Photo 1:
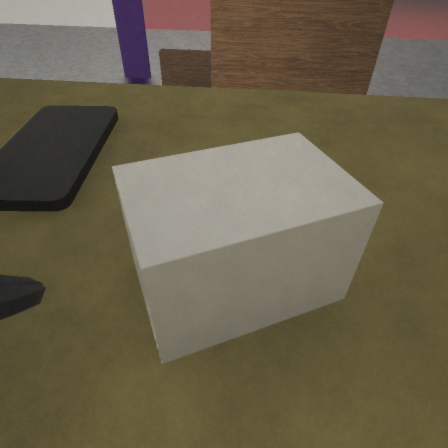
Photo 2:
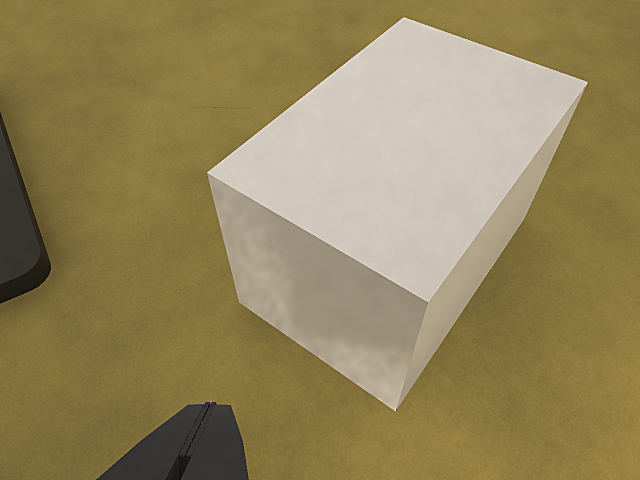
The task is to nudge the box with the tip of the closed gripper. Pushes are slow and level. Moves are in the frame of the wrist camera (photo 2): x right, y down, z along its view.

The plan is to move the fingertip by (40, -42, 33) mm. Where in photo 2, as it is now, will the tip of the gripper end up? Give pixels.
(361, 244)

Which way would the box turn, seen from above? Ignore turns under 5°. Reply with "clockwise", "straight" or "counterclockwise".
straight

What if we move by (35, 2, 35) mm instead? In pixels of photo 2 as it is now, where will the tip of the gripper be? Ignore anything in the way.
(344, 382)

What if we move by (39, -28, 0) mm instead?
(366, 302)

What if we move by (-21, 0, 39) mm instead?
(172, 373)
